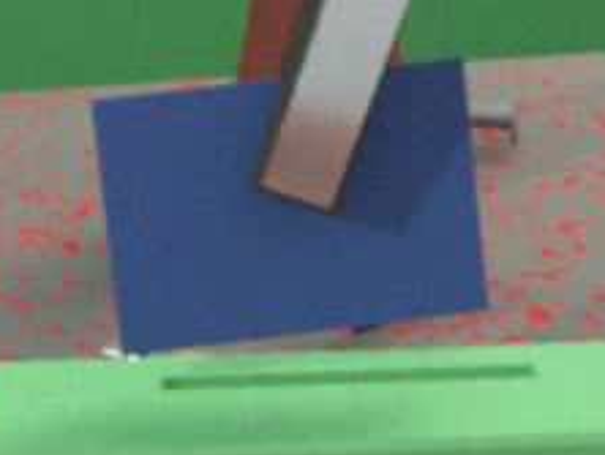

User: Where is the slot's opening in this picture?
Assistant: (349, 377)
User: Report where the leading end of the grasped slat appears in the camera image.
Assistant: (305, 332)
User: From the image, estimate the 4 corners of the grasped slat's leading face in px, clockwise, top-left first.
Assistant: (121, 354), (485, 308), (489, 310), (122, 357)
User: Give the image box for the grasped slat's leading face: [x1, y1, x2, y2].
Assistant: [121, 308, 489, 357]
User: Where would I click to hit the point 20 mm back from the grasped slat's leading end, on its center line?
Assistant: (290, 196)
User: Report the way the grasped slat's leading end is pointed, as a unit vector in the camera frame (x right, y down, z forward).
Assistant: [0.11, 0.99, 0.11]
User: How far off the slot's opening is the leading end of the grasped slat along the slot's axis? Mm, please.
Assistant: 7.7 mm
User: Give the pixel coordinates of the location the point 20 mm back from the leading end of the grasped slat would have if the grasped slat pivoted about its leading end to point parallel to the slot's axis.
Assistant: (305, 203)
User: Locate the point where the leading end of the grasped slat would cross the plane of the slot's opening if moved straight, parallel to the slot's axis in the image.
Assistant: (306, 380)
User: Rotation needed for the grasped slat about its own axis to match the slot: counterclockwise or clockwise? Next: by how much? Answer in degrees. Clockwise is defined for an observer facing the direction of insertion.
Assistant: 3° clockwise
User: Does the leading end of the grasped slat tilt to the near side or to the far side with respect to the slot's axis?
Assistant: near side
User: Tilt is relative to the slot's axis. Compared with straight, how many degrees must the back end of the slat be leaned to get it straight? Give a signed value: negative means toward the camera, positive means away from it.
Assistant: -15°
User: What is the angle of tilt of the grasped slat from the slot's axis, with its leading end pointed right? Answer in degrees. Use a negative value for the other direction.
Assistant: +6
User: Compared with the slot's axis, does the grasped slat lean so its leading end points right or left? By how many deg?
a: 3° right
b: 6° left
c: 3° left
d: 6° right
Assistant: d
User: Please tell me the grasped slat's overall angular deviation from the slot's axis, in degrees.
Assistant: 17
